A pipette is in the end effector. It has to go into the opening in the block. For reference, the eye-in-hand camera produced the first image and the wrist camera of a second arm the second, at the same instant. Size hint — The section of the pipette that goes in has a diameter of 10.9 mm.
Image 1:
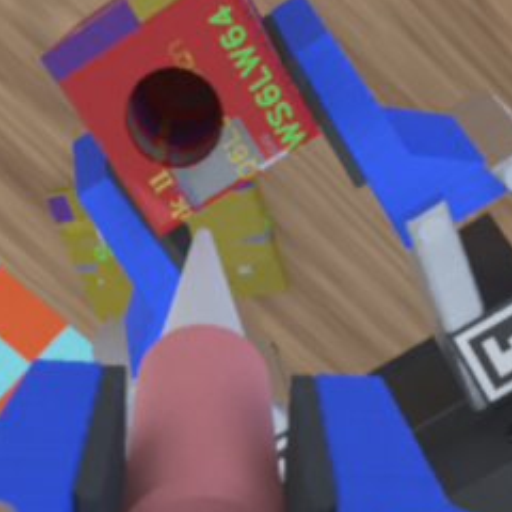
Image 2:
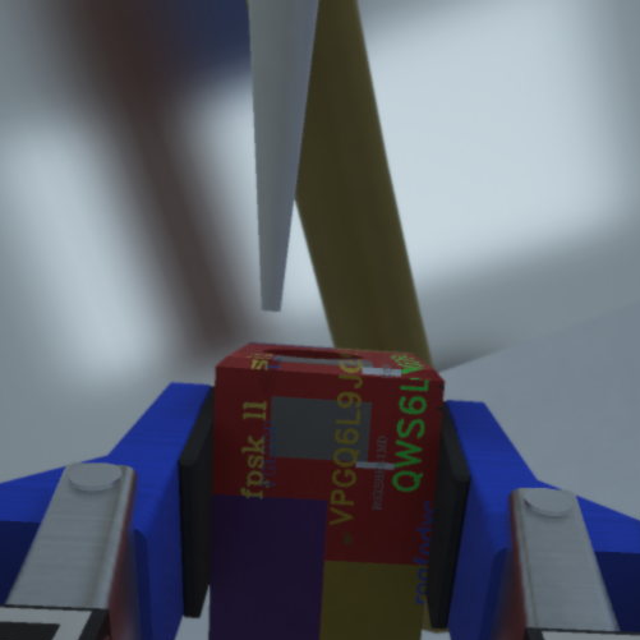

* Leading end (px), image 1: (203, 236)
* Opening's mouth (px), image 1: (174, 118)
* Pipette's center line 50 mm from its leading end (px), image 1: (203, 365)
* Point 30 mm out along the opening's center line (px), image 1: (165, 160)
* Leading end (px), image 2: (271, 310)
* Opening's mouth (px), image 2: (313, 354)
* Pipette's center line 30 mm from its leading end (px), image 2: (282, 18)
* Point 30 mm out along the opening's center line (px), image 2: (326, 116)
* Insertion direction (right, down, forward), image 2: [-0.07, 0.97, 0.22]
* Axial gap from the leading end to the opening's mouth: 6 mm
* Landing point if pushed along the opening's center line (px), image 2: (268, 361)
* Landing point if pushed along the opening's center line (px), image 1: (203, 226)
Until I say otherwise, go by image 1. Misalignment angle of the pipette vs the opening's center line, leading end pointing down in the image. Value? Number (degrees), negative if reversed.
-1.2
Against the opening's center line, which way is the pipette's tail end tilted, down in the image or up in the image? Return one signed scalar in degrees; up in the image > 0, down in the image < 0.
-1.2
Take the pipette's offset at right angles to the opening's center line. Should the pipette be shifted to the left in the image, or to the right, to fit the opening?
It should be shifted to the left.
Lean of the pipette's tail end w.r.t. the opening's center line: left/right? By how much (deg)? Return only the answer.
Right, 0.8°
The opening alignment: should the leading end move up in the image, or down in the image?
Up
